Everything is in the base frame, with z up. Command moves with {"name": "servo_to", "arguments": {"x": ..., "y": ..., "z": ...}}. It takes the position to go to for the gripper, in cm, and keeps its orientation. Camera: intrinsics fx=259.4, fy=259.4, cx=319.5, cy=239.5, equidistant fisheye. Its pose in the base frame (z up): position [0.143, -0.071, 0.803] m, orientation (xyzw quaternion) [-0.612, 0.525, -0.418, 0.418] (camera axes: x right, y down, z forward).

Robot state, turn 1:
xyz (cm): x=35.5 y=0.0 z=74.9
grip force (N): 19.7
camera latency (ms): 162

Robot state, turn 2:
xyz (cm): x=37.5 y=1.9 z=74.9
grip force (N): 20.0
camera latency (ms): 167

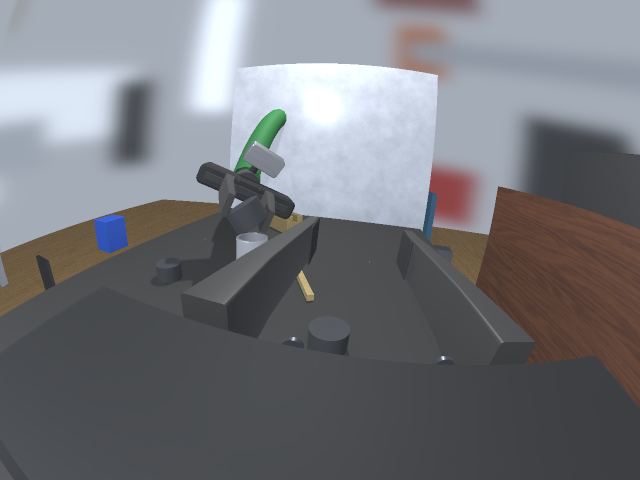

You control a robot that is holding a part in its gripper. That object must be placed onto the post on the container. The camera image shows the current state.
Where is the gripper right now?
x=37.5 y=1.9 z=74.9

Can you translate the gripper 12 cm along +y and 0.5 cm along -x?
{"name": "servo_to", "arguments": {"x": 37.0, "y": 13.9, "z": 74.9}}

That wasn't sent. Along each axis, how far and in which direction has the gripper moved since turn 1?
x=2.0 y=1.9 z=0.0
